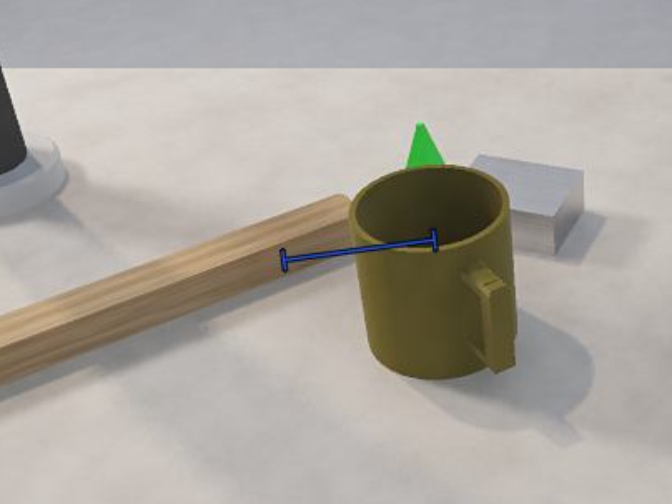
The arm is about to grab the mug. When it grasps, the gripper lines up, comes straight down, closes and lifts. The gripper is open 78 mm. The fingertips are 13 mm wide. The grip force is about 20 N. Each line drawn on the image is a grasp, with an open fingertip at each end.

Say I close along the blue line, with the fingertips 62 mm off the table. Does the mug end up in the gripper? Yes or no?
Yes
